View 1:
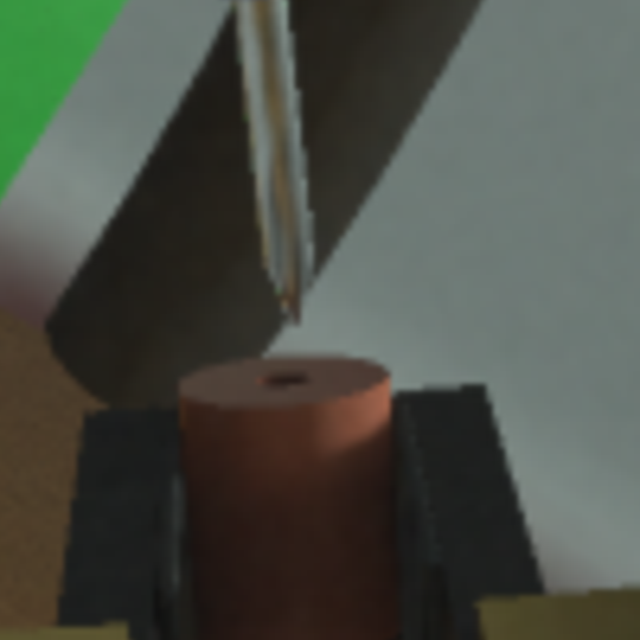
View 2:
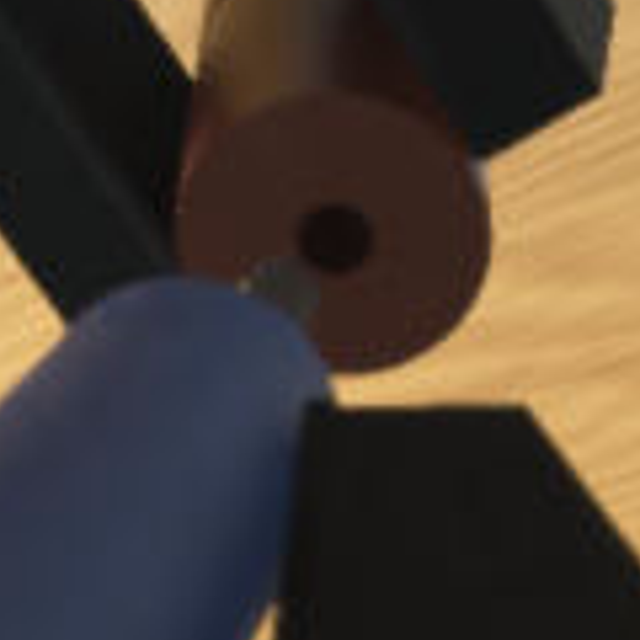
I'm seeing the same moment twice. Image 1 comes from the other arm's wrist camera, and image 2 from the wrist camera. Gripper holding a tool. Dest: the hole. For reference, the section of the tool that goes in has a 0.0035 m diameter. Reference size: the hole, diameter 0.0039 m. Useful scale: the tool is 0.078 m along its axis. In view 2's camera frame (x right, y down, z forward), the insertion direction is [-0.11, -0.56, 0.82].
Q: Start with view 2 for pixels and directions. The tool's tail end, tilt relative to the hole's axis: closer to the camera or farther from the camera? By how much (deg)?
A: 14° closer

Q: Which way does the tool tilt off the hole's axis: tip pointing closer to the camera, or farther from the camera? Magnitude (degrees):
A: 14° farther

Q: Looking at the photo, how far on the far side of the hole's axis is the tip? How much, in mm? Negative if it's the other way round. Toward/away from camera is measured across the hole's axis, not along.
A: 0
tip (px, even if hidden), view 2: (297, 270)
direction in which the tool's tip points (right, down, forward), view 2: [0.00, -0.33, 0.94]
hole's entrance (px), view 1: (283, 379)

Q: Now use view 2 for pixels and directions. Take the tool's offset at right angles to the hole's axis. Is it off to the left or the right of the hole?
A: left

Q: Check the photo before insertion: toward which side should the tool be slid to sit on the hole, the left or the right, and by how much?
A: The right, 2 mm
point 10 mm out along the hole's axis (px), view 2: (333, 335)
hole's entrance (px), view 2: (335, 239)
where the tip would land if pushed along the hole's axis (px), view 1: (299, 382)
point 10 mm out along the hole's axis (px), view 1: (274, 245)
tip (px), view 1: (296, 323)
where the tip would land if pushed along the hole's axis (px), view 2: (299, 230)
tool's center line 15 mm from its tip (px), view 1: (275, 133)
